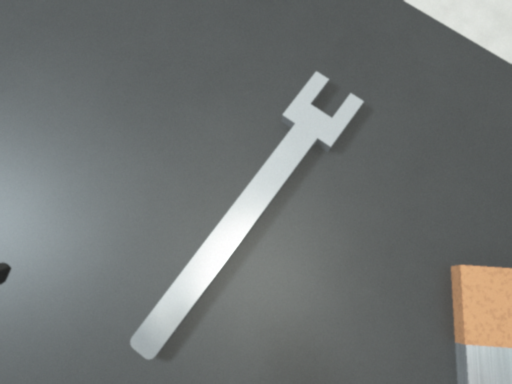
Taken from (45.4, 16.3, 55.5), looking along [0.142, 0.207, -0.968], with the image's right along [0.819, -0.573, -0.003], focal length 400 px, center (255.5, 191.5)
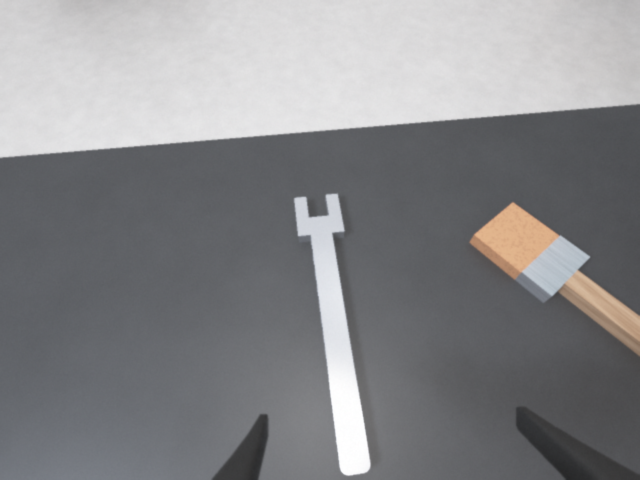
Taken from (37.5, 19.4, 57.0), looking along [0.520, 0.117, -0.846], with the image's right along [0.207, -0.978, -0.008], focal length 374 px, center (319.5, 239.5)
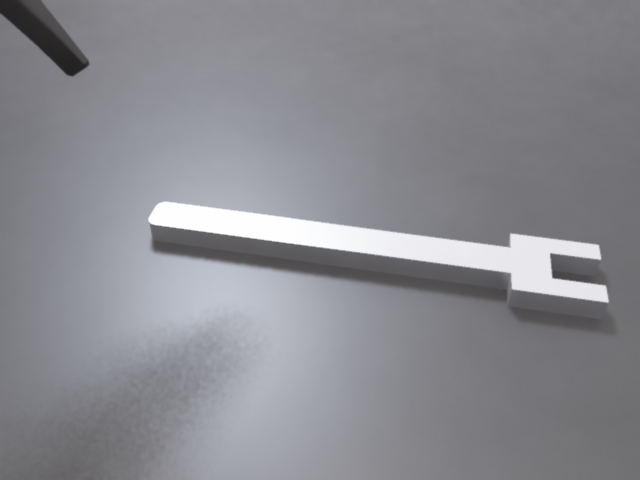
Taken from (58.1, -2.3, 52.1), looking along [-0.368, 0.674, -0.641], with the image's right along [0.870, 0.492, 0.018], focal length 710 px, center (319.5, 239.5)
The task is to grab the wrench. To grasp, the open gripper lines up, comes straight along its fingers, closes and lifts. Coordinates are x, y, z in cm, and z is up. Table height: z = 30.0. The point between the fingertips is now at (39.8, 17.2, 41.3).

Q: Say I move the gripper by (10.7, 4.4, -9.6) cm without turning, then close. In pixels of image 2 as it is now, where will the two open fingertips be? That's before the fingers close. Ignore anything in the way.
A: (267, 272) and (391, 269)

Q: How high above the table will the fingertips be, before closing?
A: 1.7 cm

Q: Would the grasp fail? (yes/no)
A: yes

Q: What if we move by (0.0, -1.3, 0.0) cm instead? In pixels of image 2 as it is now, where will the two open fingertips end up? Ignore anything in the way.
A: (301, 432) and (551, 424)

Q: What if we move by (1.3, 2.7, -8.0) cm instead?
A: (247, 405) and (407, 401)

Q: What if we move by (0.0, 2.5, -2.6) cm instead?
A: (221, 418) and (432, 412)

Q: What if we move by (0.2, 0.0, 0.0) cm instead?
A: (269, 419) and (515, 412)

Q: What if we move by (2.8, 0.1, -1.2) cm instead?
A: (286, 358) and (497, 352)

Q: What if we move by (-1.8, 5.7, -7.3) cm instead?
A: (173, 453) and (348, 447)

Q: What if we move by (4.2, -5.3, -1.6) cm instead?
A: (409, 354) and (614, 348)

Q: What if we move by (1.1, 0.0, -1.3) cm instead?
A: (279, 400) and (500, 394)
